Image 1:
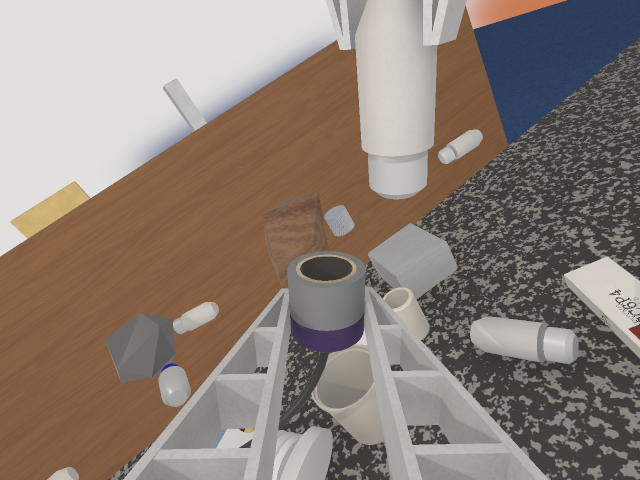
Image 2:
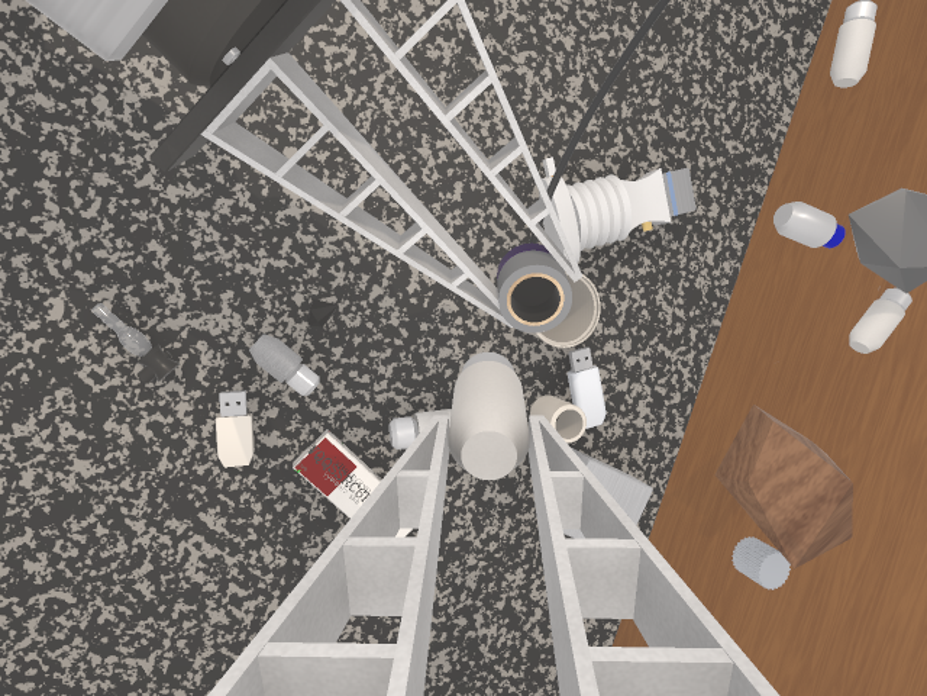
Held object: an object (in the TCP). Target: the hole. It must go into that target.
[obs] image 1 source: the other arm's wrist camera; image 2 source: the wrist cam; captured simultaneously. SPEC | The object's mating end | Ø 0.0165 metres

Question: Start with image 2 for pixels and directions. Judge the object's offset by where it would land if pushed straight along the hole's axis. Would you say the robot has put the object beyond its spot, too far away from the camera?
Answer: Yes
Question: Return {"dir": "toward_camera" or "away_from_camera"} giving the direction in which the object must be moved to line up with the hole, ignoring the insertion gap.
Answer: {"dir": "toward_camera"}
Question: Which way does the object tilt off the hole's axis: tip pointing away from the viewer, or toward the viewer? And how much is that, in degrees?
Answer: 9 deg away
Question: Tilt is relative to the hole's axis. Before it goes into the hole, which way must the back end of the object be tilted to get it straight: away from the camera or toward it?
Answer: The back end must be tilted 9° away from the camera.
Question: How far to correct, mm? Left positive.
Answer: -17.6 mm
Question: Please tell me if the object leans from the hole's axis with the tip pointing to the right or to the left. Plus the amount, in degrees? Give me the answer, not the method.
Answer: 1 deg left
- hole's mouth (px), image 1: (326, 267)
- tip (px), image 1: (397, 190)
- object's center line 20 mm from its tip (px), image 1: (396, 122)
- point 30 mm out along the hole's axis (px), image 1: (324, 175)
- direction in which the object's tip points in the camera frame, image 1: [0.11, 0.86, 0.50]
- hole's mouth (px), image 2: (535, 300)
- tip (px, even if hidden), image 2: (488, 374)
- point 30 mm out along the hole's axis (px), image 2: (544, 341)
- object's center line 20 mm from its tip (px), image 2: (488, 401)
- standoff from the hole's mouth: 24.6 mm
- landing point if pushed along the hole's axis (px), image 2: (487, 338)
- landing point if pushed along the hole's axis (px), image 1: (393, 265)
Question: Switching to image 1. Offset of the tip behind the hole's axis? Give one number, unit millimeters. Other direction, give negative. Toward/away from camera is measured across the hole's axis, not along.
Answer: 3.1
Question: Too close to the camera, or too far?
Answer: Too far.
